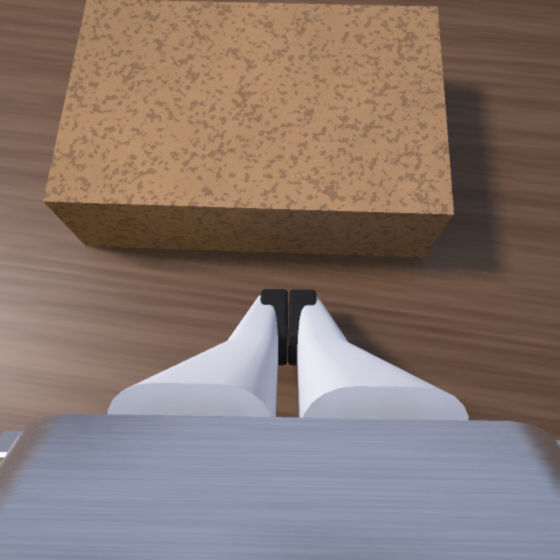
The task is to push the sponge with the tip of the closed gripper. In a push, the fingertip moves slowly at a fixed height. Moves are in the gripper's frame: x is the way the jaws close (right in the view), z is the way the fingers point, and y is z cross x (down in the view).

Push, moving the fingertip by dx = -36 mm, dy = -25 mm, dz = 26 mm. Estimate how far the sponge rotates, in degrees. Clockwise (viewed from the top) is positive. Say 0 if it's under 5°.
17
